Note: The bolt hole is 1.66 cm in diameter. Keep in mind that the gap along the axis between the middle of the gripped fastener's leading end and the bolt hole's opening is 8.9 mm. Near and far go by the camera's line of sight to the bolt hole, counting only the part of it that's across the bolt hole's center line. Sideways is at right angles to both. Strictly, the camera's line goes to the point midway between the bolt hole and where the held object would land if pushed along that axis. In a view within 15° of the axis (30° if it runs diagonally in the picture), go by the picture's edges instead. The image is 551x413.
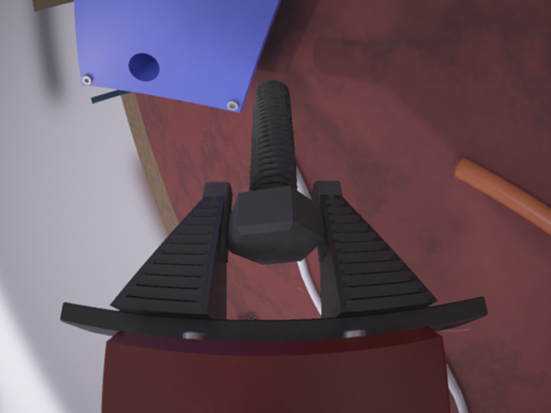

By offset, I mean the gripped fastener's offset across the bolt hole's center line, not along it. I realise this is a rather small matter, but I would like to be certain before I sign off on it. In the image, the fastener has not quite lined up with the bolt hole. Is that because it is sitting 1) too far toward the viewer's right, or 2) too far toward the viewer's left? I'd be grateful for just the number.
1
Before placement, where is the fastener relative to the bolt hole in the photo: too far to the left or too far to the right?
It's too far to the right.
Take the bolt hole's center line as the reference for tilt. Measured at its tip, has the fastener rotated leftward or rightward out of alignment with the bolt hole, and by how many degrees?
Leftward, 2°
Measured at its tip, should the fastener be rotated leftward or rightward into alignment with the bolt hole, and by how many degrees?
Rightward, 2°
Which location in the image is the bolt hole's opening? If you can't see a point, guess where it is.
[143, 67]
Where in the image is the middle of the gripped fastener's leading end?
[272, 93]
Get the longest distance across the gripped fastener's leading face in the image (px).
32
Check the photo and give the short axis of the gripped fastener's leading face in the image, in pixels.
26
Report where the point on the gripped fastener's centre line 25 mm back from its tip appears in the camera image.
[272, 130]
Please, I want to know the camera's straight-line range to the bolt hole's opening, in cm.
14.5 cm
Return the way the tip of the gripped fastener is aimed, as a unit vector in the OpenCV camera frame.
[-0.02, -0.84, 0.54]
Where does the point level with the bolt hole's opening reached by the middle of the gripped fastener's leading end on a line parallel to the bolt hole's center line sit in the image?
[272, 83]
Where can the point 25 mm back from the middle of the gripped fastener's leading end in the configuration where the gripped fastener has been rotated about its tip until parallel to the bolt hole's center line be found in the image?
[270, 130]
